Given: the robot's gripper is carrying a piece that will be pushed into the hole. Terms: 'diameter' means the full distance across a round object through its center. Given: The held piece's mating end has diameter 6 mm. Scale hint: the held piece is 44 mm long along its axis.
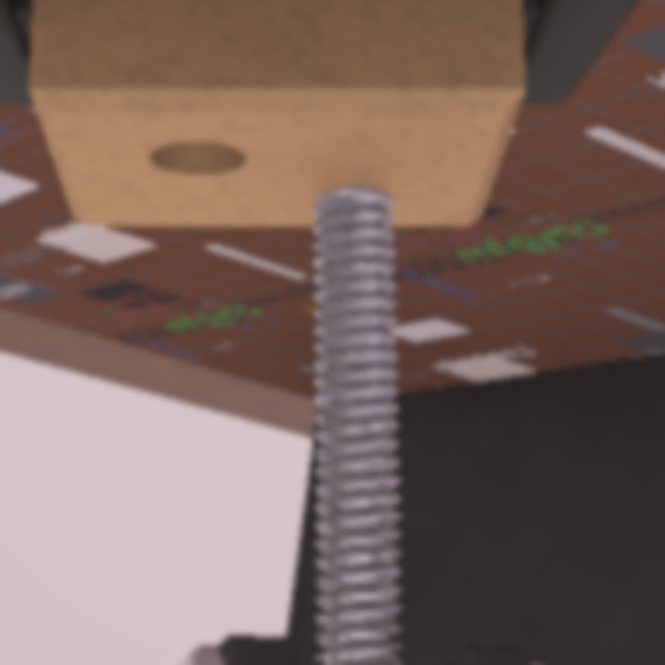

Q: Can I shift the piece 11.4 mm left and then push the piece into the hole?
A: Yes. It's already straight, so go ahead.
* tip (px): (354, 198)
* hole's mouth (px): (198, 158)
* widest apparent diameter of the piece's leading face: 79 px
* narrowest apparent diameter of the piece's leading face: 25 px
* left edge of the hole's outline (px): (149, 158)
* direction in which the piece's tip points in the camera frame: [0.00, -0.97, 0.26]
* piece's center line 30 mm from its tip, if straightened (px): (359, 613)
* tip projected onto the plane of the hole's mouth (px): (353, 160)
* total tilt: 0°
